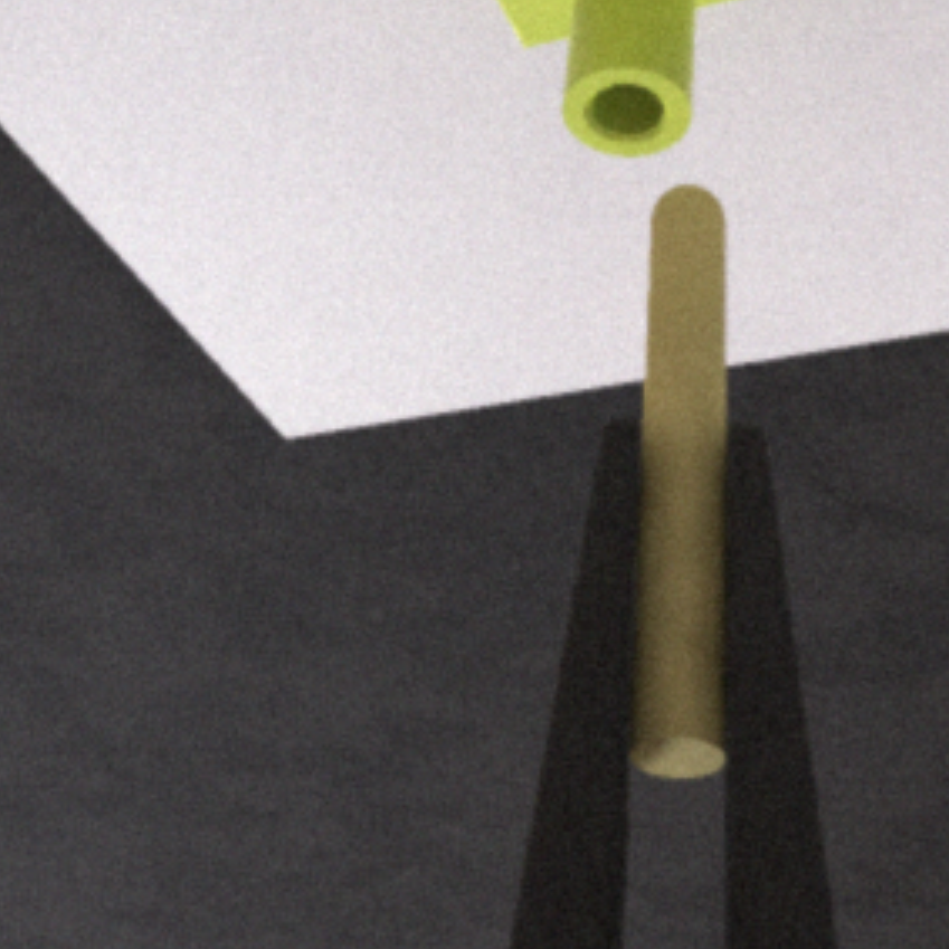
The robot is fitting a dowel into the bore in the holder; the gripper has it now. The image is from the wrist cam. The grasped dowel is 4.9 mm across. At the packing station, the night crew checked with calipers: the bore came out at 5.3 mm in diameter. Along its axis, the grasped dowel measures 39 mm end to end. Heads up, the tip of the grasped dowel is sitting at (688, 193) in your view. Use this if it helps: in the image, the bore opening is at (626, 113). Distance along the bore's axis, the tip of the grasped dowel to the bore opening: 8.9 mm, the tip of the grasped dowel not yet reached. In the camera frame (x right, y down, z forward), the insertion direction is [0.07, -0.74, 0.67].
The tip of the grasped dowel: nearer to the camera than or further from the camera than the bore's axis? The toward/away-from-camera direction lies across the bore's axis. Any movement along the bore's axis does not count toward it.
Nearer

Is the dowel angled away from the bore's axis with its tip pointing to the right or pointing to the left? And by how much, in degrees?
Left, 1°

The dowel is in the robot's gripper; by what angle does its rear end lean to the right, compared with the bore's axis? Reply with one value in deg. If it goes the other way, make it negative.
1

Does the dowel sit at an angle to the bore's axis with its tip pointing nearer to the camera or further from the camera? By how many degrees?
Further, 1°

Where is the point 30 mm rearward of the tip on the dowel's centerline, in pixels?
(680, 602)

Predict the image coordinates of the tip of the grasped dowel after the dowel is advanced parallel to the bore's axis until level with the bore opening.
(691, 98)

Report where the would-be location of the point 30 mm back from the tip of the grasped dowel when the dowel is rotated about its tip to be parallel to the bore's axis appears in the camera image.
(674, 606)
